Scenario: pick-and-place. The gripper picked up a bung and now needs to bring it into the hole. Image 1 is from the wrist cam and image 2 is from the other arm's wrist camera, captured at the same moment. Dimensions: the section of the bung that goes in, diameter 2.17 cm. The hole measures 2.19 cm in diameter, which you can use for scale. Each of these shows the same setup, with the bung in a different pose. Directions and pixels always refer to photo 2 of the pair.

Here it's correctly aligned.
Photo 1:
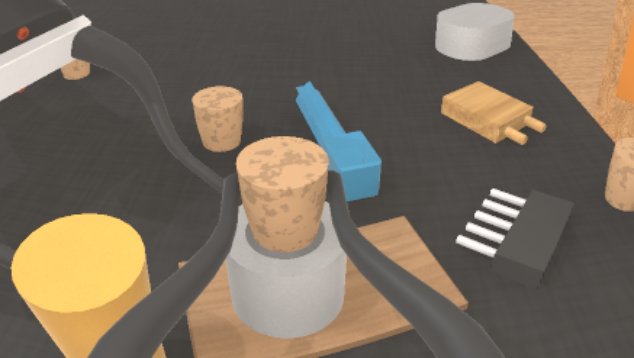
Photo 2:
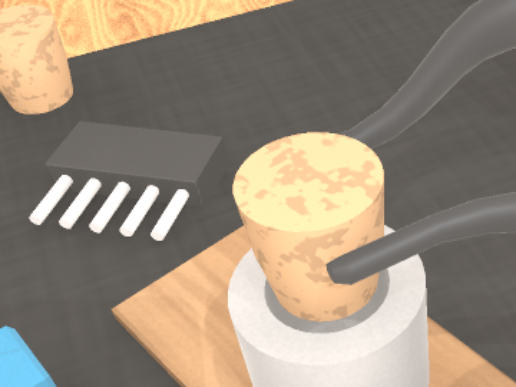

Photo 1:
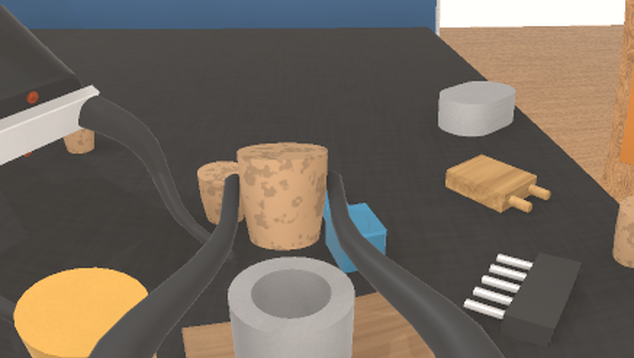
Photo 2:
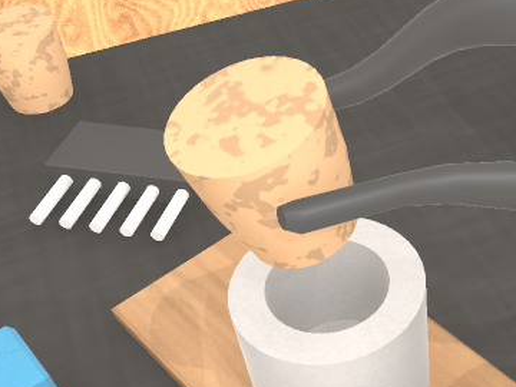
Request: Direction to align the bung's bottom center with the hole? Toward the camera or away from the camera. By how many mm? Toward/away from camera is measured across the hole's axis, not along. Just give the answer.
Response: 2.0 mm away
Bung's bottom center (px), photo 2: [303, 222]
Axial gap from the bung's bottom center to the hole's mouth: 17.3 mm

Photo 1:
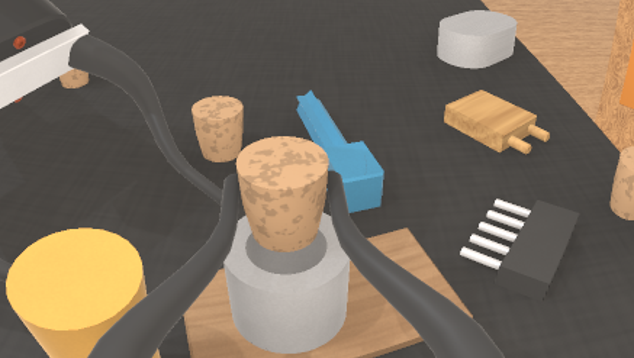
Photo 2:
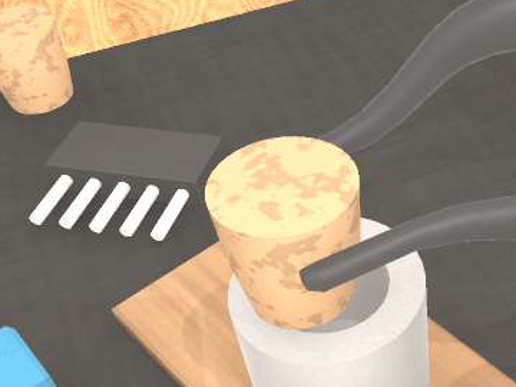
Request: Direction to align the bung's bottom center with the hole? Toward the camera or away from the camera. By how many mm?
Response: 1.6 mm away
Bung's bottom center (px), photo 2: [302, 288]
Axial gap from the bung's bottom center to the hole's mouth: 1.8 mm

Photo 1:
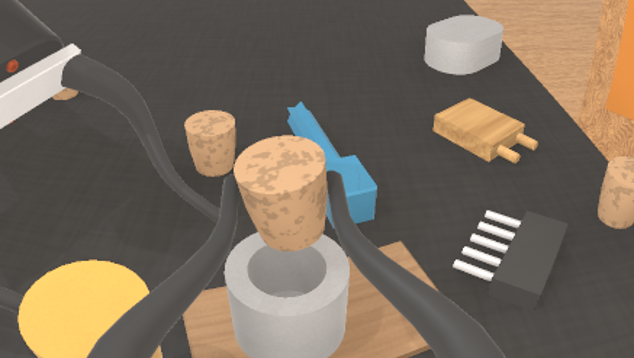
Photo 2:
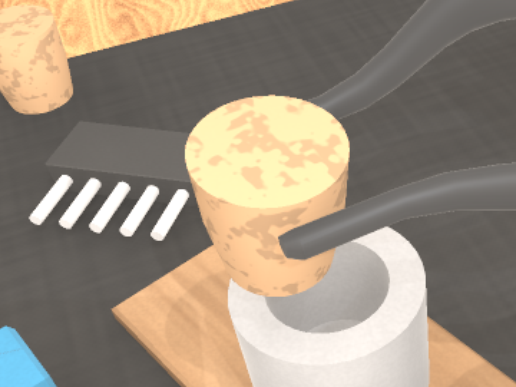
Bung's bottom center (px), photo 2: [278, 252]
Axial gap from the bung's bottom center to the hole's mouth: 9.7 mm

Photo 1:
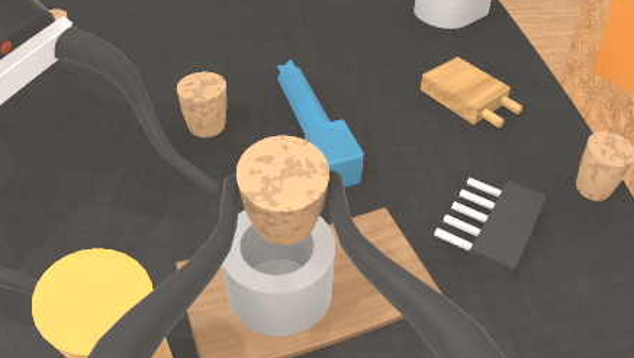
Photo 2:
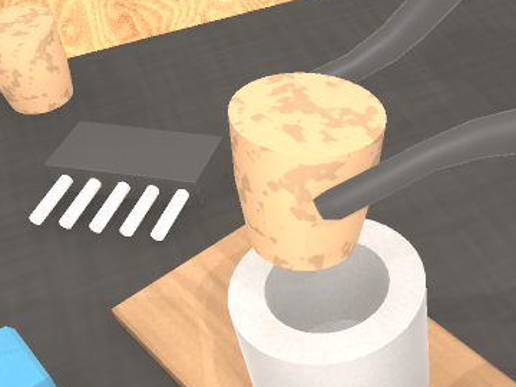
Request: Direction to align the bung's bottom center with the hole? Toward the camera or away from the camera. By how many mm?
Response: 1.9 mm toward
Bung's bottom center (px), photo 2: [304, 234]
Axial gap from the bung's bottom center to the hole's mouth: 11.0 mm
